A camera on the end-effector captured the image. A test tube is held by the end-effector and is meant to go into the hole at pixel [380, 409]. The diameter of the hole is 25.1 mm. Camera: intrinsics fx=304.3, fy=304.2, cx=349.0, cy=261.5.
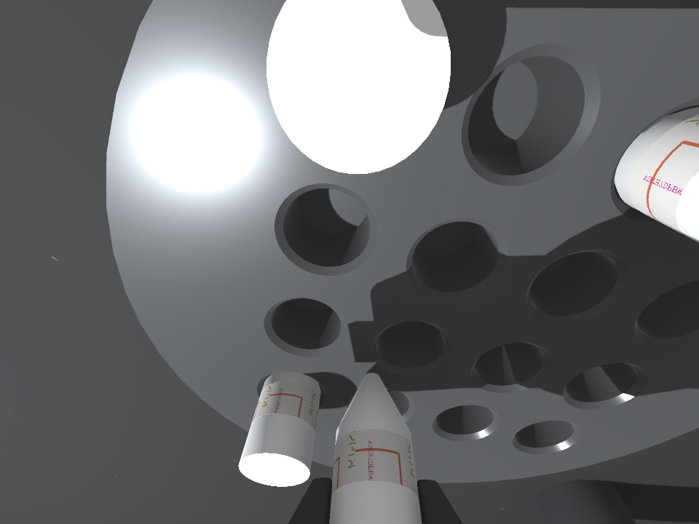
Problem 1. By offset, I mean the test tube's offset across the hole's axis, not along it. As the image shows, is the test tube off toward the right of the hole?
No
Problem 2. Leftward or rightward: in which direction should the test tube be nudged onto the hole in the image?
Rightward
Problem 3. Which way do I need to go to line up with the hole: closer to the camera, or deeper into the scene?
Deeper into the scene.
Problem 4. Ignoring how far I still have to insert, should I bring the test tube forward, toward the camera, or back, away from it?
I should bring it back.
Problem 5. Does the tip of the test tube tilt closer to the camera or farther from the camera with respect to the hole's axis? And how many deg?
0.0°
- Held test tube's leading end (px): [371, 377]
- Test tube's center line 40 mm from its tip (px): [374, 502]
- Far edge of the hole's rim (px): [381, 425]
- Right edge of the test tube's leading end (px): [379, 377]
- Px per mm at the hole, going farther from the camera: 1.3
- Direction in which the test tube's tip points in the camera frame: [0.04, -0.54, 0.84]
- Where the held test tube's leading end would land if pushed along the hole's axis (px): [371, 374]
